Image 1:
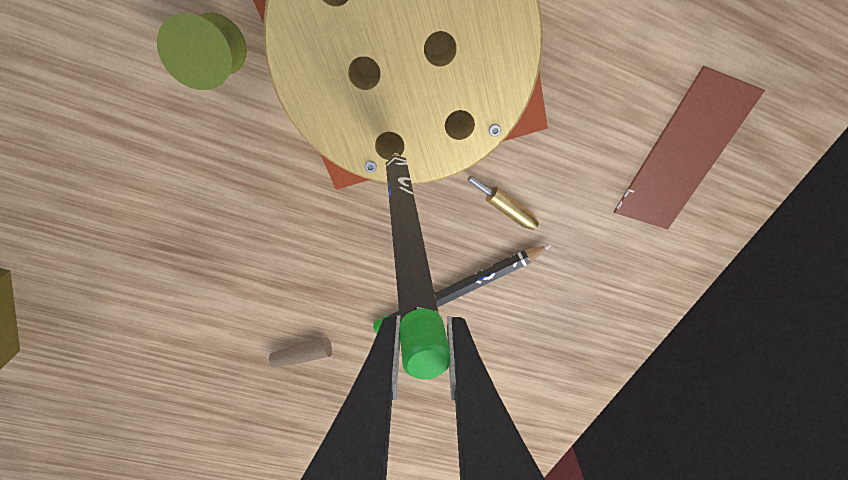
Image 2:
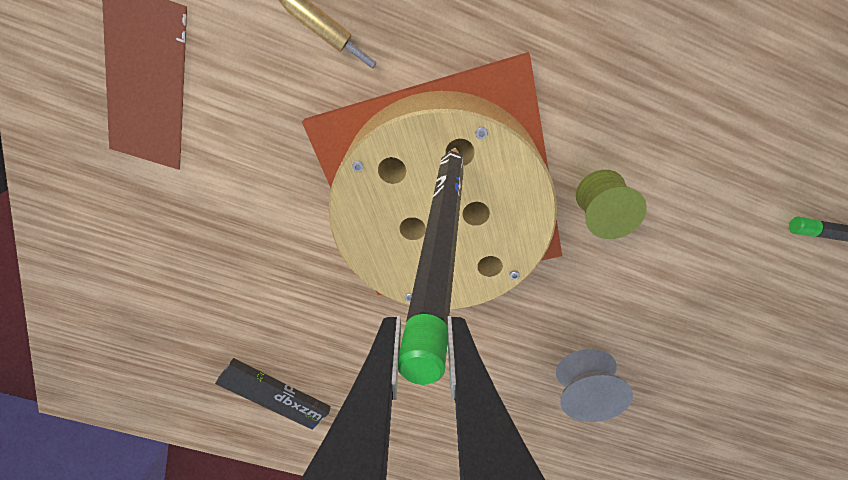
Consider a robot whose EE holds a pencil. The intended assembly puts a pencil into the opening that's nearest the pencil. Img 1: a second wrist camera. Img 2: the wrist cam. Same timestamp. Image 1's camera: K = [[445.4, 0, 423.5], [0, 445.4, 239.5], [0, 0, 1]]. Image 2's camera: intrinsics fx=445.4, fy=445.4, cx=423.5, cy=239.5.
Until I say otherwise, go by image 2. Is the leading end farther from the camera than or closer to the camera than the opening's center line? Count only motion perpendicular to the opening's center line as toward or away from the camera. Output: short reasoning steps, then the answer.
Image 2: leading end at [454, 148], opening at [459, 152]
Image 1: leading end at [395, 153], opening at [389, 146]
Let g be the gap along the axis, d the offset away from image 2's camera, and s the offset to the right in image 2
s ≈ -2.3 mm
In image 2 it looks -2.1 mm out along the axis: 0.35 g + 0.94 d + 0.01 s = -2.1
In image 1 it looks 3.3 mm out along the axis: 0.33 g - 0.91 d + 0.24 s = 3.3
Solving: g = 2.8 mm, d = -3.2 mm
Answer: Closer

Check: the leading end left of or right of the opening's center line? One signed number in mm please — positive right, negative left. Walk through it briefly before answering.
Leading end at [454, 148], opening at [459, 152]
Gap along the axis ≈ 2.7 mm
Pushed straight in, it lands at [454, 146]
Its miss has a component of 4.8 px left
Scale that way ≈ 2.06 px/mm
Offset = 4.8 / 2.06 = 2.3 mm
Answer: -2.3

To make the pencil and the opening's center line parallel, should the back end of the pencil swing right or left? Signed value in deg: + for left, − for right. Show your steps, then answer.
Leading end at [454, 148]
50 mm back along its center line: [447, 195]
If it were straight, that would be at [457, 194]
The difference has a component of 10.1 px left
At about 2.6 px/mm, that's 10.1 / 2.6 = 3.9 mm
Its back end leans asin(3.9 / 50) = 4° that way, so its leading end points right
Answer: -4
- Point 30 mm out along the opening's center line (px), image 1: [387, 169]
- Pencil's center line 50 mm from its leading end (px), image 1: [401, 197]
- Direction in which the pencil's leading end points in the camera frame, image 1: [-0.11, -0.50, 0.86]
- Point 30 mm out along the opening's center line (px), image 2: [462, 177]
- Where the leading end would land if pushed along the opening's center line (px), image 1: [395, 151]
